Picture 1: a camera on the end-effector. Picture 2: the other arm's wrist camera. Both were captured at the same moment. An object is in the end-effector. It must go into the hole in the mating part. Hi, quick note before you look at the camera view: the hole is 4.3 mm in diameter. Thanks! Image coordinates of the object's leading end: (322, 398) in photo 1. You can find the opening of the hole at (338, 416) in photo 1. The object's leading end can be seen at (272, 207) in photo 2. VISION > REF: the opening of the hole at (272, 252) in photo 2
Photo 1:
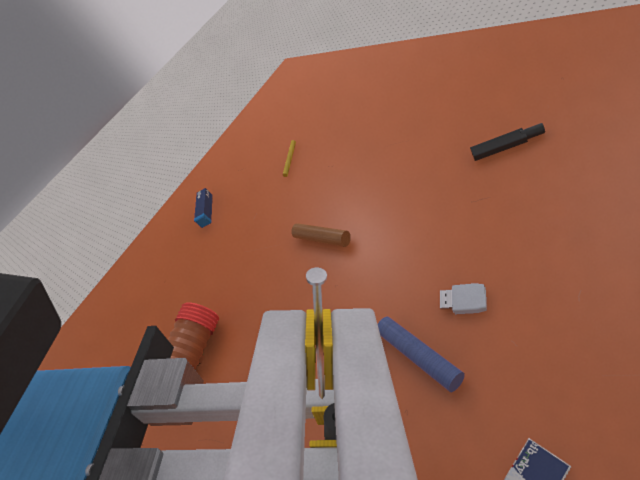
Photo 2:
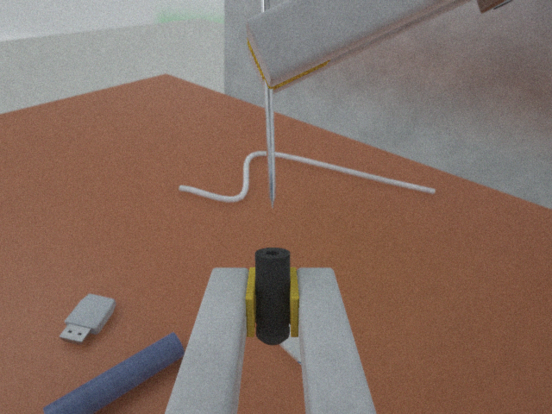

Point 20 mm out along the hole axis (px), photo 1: (338, 394)
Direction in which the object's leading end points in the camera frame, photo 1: [0.03, 0.73, 0.68]
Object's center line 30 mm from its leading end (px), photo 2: (269, 104)
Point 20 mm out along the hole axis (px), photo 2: (272, 191)
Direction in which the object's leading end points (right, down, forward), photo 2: [0.03, 0.98, 0.20]
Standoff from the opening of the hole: 16 mm
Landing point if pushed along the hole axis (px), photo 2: (272, 258)
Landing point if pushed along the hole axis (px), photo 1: (322, 416)
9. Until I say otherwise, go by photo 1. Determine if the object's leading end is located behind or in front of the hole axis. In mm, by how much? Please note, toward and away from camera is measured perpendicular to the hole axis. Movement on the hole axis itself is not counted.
0 mm
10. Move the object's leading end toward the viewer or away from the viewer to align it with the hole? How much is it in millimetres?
0 mm
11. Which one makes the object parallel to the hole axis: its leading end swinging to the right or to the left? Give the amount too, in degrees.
0°
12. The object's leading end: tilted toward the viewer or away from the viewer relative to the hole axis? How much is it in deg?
Toward, 2°
